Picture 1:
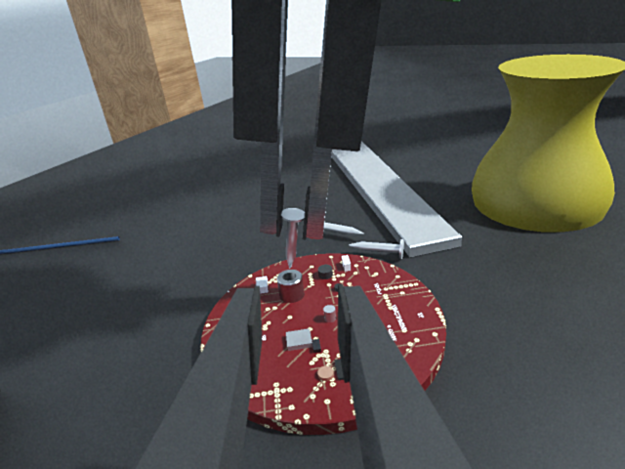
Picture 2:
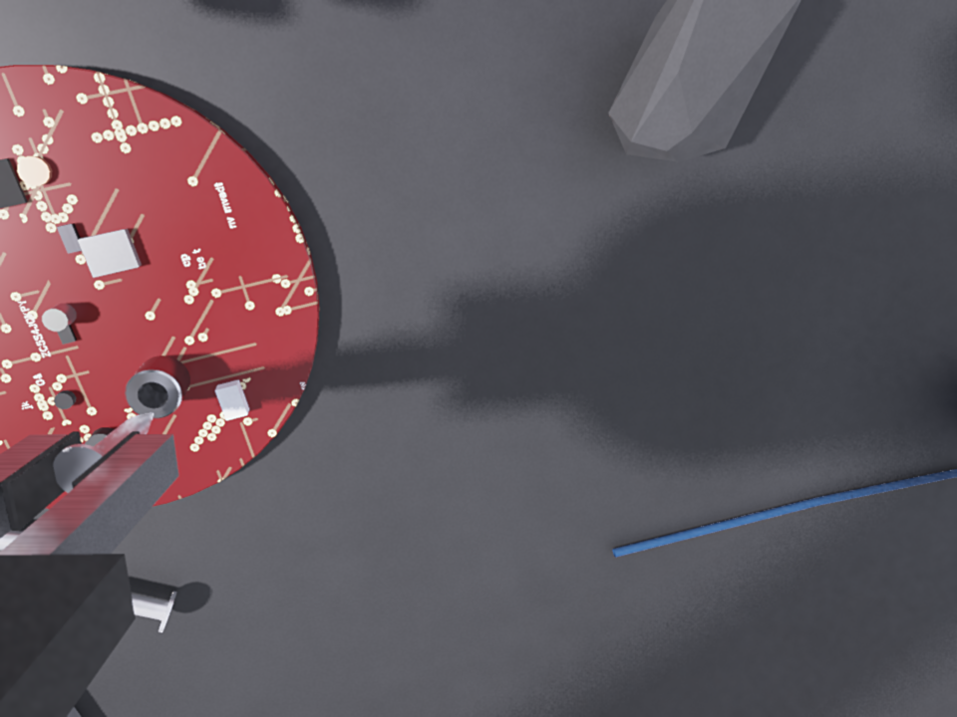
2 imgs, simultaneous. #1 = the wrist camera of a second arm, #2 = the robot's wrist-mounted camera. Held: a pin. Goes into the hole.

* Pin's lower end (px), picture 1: [289, 267]
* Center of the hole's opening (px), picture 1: [289, 276]
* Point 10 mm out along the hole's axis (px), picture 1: [286, 259]
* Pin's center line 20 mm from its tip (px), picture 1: [292, 232]
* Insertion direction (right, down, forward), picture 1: [0.10, 0.86, 0.50]
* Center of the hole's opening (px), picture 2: [152, 395]
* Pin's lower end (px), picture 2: [152, 414]
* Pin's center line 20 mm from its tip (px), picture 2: [108, 450]
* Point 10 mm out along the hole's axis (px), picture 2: [141, 411]
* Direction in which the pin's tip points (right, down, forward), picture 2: [-0.02, -0.29, 0.96]
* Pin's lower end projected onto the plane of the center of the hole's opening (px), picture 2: [154, 410]
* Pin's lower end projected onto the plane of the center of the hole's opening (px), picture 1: [290, 271]

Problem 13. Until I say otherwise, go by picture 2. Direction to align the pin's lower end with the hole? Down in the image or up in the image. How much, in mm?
3.7 mm up

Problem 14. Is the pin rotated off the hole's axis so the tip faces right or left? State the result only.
Right

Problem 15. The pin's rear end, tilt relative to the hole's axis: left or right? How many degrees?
10° left

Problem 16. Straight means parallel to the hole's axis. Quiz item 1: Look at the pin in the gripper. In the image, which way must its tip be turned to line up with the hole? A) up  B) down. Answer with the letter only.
A

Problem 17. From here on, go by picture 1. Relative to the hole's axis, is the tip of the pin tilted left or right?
Left

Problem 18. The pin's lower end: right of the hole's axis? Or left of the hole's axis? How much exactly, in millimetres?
0.9 mm right

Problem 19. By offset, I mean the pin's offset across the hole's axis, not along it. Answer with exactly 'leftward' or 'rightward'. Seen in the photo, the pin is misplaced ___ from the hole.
rightward
